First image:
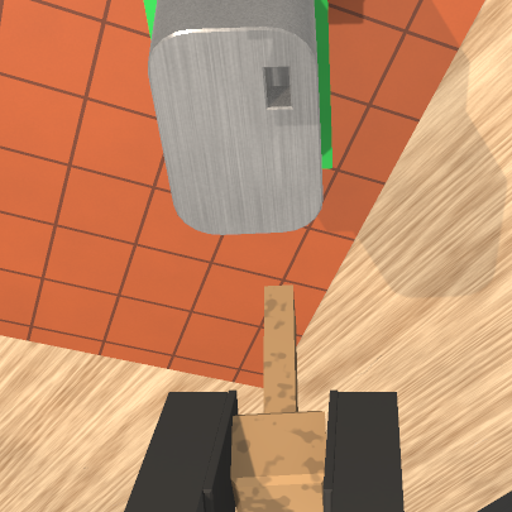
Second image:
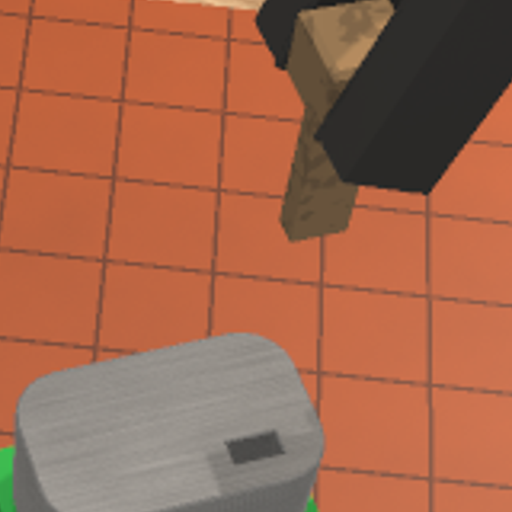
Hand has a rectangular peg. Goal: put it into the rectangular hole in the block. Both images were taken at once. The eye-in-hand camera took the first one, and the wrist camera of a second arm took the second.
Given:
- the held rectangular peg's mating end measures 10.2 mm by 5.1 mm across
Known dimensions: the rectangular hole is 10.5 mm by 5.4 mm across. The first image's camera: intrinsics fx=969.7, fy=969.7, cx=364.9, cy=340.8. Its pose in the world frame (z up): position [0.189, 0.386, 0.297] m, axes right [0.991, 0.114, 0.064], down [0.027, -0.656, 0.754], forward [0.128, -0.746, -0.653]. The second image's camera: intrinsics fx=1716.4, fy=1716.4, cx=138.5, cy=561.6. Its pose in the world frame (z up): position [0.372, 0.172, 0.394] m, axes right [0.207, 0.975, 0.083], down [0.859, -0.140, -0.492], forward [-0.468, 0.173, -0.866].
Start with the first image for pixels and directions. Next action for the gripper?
It's lined up and straight, so push it straight in.
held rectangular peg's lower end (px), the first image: [280, 305]
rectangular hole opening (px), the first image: [278, 88]
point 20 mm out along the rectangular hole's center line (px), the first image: [278, 143]
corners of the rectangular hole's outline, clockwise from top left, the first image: [264, 68], [288, 68], [291, 107], [267, 108]
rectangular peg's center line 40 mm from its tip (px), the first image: [282, 495]
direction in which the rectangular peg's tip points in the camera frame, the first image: [-0.06, -0.75, 0.65]
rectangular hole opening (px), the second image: [255, 447]
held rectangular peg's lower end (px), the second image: [312, 225]
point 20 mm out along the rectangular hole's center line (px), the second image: [270, 389]
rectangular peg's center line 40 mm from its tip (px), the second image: [359, 44]
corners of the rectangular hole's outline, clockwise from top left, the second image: [226, 442], [274, 430], [284, 452], [235, 464]
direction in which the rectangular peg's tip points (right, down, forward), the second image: [-0.08, 0.49, 0.87]
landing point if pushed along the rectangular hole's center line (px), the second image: [255, 447]
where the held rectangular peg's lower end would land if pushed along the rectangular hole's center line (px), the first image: [278, 88]
